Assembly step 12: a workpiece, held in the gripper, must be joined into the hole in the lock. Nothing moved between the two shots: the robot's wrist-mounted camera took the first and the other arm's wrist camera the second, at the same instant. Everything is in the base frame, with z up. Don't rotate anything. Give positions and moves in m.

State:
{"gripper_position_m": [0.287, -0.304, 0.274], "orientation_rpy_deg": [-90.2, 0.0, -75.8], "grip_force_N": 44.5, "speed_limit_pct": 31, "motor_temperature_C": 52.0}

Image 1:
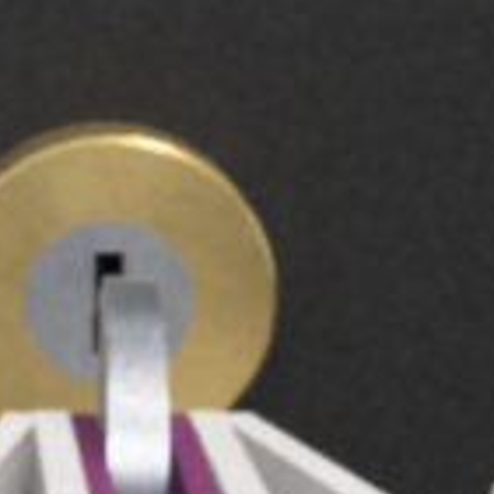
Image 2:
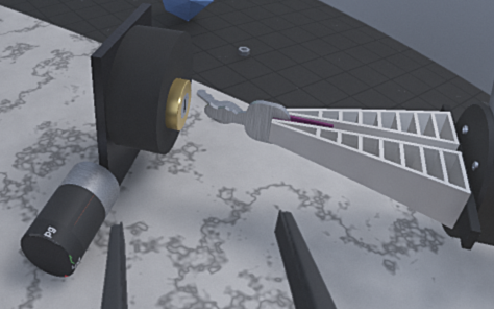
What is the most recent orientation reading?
[-90.2, 0.0, -75.8]
